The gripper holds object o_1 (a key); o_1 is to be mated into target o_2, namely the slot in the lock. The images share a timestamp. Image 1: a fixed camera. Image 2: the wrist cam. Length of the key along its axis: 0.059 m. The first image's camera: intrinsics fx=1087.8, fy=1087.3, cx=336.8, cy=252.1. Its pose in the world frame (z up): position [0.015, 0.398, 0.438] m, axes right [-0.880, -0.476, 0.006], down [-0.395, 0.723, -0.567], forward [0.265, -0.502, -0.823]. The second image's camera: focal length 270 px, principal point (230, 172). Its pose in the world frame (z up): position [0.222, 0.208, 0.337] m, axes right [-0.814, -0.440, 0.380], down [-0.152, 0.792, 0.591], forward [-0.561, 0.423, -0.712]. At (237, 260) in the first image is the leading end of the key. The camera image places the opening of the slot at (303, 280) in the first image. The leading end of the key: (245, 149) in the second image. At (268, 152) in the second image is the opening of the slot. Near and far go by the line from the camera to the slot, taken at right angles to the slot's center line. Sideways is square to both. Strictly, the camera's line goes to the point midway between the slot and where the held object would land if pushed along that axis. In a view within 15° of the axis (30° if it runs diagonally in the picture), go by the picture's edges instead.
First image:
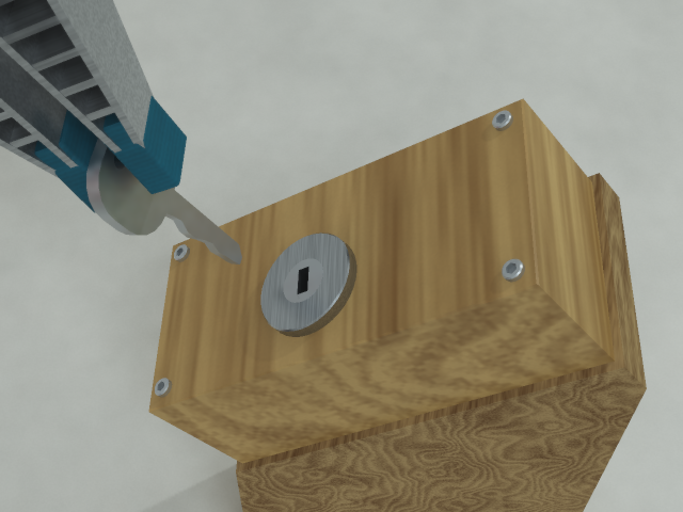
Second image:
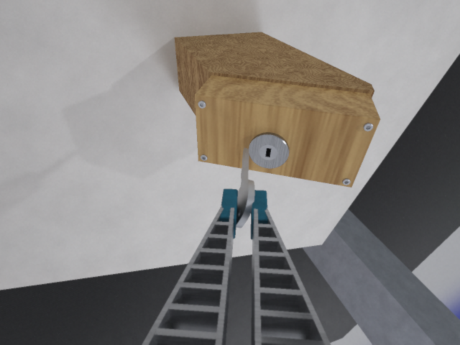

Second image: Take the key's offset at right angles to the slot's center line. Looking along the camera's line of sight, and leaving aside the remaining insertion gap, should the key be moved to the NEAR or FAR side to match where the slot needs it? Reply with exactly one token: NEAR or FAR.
FAR

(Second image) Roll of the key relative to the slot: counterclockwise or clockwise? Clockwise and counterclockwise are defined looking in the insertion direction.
clockwise

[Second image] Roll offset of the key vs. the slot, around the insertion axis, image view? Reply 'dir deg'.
cw 18

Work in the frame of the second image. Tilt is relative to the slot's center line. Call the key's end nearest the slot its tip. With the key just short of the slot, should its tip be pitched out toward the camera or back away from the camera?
Back away from the camera

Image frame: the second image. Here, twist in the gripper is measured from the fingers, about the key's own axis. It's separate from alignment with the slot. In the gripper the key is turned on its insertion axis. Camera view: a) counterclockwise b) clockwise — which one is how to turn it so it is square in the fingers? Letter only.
a

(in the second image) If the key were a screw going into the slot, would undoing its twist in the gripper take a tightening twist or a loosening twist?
It would take a loosening twist of 19 degrees.

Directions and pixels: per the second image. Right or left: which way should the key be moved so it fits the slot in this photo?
right

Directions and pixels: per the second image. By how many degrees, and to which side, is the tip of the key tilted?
10° to the left

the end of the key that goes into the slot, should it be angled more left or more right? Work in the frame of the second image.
right
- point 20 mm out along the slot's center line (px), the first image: (254, 242)
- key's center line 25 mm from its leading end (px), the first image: (184, 217)
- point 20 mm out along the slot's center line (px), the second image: (264, 169)
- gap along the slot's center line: 0.009 m
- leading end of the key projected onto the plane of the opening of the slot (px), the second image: (248, 141)
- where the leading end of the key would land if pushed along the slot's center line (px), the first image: (259, 277)
